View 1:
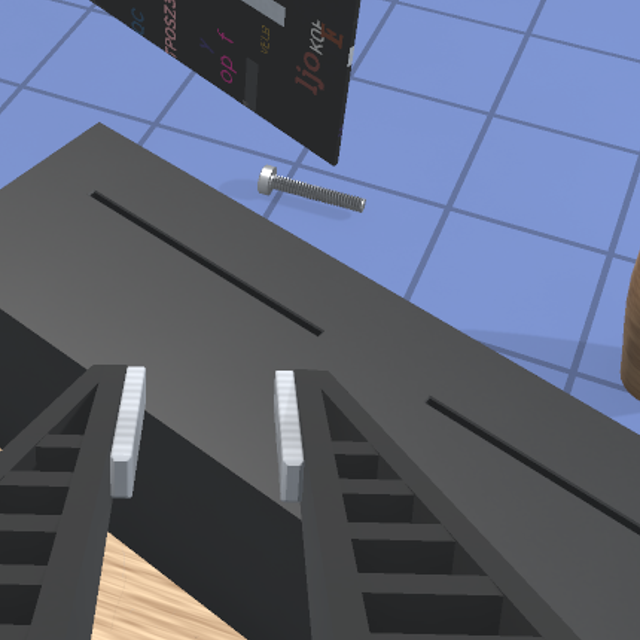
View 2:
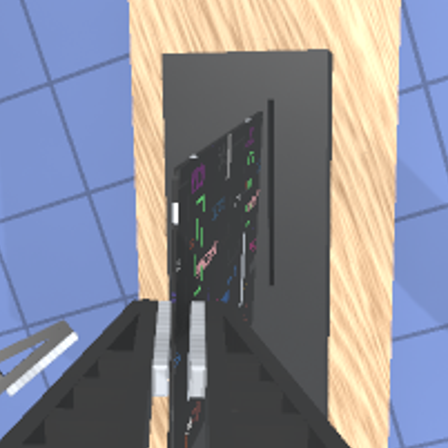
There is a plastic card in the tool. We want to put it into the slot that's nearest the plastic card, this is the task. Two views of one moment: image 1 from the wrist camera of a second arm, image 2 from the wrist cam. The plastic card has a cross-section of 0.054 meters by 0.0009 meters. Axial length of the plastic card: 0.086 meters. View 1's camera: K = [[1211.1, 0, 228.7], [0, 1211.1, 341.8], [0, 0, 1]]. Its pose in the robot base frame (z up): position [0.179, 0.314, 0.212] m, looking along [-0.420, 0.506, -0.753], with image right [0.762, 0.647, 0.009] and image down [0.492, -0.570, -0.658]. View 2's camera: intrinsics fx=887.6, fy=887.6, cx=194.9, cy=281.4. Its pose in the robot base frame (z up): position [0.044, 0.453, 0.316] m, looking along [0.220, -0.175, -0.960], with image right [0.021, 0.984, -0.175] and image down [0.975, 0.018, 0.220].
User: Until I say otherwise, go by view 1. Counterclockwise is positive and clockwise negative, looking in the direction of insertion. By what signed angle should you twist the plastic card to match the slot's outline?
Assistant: +4°
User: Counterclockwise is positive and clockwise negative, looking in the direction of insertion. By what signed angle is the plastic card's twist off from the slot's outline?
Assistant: -4°
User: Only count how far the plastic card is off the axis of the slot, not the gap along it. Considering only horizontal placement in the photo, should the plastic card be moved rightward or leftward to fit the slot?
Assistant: It should be moved leftward.
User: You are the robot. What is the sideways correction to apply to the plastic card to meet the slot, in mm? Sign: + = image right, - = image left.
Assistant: -0.9 mm
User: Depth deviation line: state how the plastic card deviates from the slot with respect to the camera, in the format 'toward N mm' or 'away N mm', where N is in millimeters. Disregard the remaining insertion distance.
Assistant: toward 0.9 mm
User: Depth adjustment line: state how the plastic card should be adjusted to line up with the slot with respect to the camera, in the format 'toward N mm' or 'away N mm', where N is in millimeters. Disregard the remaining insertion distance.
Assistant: away 0.9 mm
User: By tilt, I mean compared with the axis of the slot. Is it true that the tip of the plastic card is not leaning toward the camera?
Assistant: Yes
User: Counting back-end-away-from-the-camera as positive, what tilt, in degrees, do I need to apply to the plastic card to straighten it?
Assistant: 4 degrees
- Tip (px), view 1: (203, 76)
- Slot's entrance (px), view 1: (199, 259)
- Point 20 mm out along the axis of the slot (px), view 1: (198, 174)
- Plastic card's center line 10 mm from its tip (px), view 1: (204, 23)
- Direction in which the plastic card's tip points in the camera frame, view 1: [-0.03, 0.60, 0.80]
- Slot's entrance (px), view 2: (271, 195)
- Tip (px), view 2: (255, 220)
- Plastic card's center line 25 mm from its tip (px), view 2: (238, 245)
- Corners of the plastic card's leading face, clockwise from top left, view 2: (259, 116), (263, 116), (252, 317), (249, 317)
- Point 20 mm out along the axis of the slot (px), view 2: (264, 204)
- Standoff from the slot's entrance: 40.5 mm
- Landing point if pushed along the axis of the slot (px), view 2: (271, 199)
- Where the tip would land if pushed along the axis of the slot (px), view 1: (205, 262)
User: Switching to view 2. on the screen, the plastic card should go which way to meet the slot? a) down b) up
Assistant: b
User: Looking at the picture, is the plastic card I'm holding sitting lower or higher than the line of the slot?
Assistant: lower
